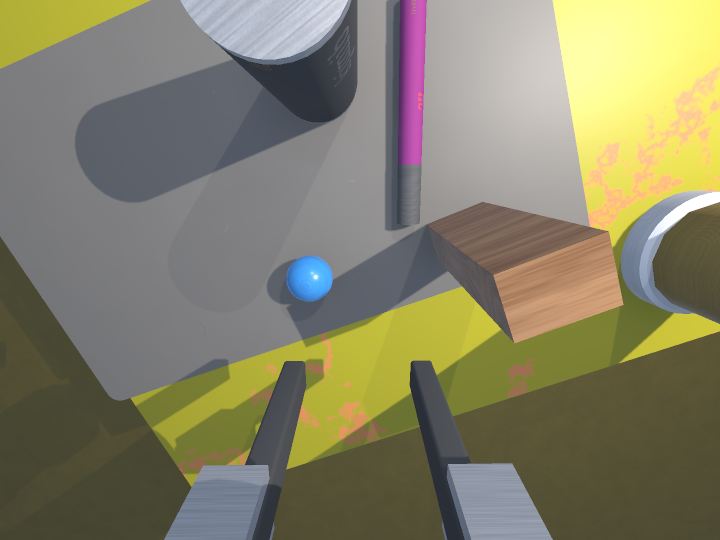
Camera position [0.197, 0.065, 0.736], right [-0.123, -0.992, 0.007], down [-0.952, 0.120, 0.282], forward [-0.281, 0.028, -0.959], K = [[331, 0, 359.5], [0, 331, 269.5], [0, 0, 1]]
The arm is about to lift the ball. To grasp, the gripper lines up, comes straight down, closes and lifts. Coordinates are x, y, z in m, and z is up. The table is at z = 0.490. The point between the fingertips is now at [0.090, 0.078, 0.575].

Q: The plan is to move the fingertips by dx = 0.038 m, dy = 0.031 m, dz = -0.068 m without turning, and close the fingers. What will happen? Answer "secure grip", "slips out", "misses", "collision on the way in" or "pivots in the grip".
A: secure grip

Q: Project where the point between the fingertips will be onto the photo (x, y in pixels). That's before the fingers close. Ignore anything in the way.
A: [309, 278]

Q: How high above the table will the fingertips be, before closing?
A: 0.017 m

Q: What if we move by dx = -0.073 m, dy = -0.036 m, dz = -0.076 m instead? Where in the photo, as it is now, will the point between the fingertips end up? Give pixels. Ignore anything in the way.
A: [411, 391]

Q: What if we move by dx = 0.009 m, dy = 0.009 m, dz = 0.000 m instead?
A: [339, 362]
